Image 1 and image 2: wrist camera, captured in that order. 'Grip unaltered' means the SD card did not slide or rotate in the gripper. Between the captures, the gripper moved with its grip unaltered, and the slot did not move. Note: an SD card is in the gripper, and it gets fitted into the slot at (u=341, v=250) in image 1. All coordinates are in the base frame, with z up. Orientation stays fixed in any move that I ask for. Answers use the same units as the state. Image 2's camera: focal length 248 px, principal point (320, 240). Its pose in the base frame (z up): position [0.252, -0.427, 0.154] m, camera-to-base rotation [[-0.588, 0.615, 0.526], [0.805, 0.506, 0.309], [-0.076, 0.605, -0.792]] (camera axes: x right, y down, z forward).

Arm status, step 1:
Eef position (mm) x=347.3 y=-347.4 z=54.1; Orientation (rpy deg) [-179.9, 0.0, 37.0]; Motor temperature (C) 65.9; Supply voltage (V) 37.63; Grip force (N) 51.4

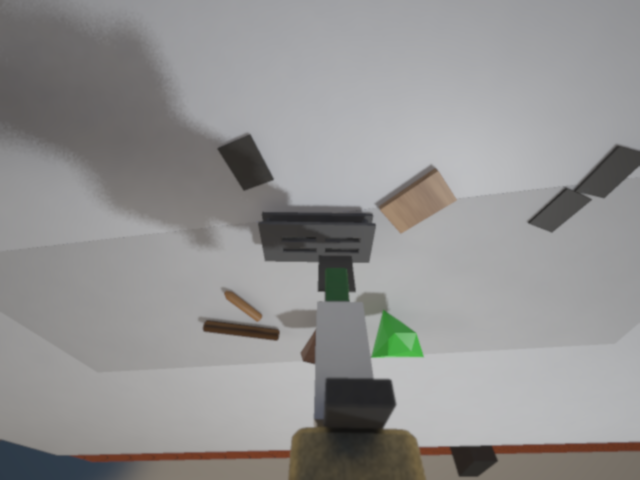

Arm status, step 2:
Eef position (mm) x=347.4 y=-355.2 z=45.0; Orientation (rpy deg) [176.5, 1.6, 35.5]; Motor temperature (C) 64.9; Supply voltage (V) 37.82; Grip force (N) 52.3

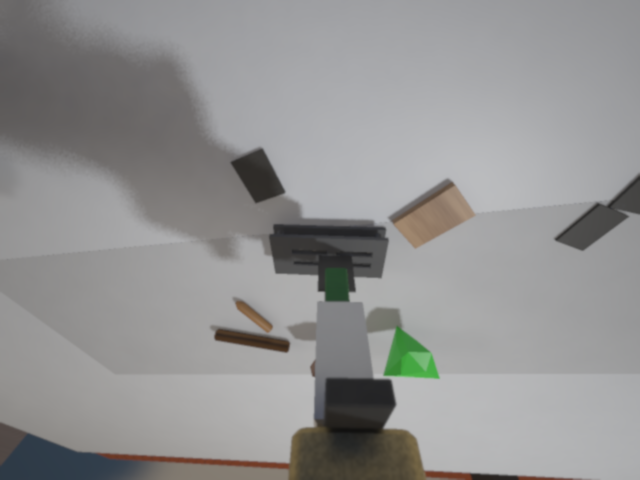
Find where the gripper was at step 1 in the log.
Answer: x=347.3 y=-347.4 z=54.1
